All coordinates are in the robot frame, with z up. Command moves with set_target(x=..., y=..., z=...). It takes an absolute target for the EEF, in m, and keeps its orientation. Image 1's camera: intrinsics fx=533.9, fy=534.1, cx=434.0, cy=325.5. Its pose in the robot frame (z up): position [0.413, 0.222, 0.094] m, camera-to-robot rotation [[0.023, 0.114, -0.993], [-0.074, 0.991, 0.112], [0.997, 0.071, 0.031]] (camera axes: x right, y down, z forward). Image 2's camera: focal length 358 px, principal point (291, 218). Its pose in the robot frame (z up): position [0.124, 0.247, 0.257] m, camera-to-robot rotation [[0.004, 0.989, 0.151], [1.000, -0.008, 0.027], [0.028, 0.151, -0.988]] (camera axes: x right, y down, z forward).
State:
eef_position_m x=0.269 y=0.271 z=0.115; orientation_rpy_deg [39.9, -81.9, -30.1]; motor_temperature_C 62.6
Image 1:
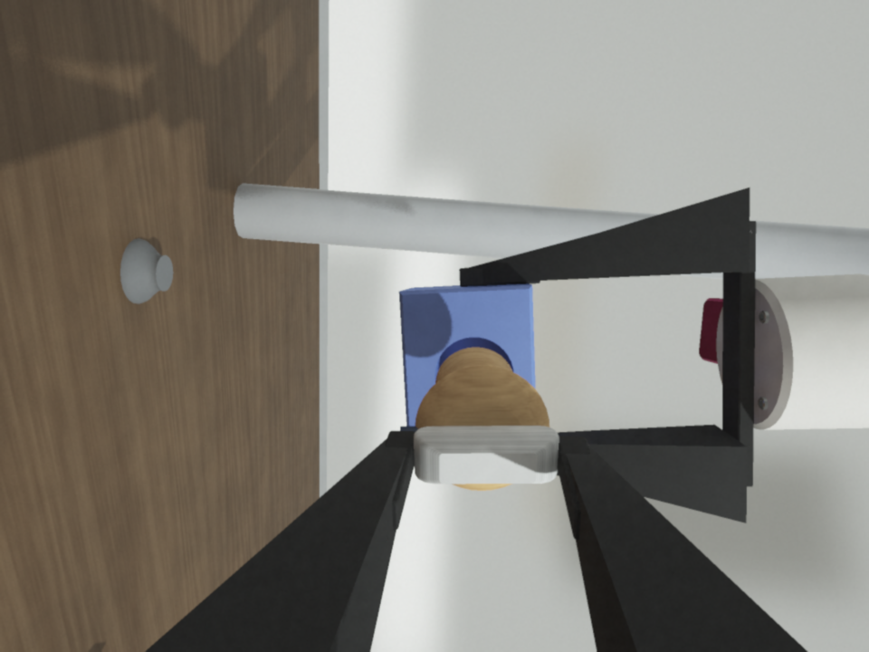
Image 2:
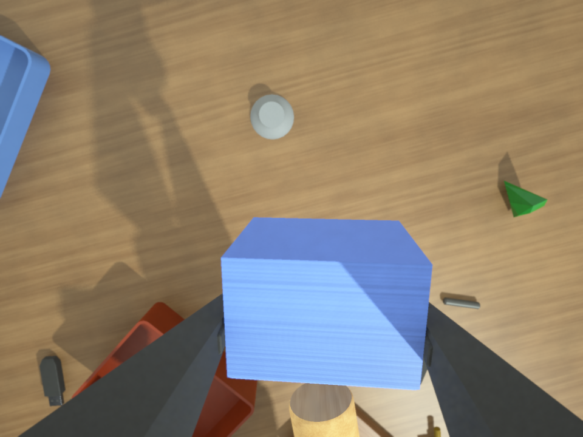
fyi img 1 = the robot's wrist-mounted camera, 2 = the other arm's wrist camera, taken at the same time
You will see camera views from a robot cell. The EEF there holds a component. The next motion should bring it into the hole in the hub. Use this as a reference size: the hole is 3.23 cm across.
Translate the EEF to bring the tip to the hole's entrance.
set_target(x=0.243, y=0.274, z=0.118)
